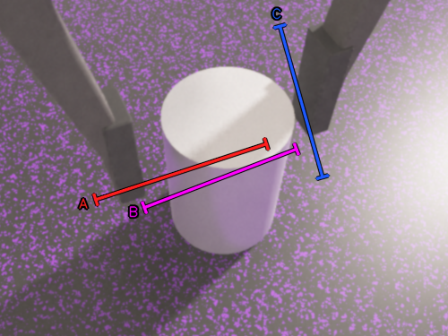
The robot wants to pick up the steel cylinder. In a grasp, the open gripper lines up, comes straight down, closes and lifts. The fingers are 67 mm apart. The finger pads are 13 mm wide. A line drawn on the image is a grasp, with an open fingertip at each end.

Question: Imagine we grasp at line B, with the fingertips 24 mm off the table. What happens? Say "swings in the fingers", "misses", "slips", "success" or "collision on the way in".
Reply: success
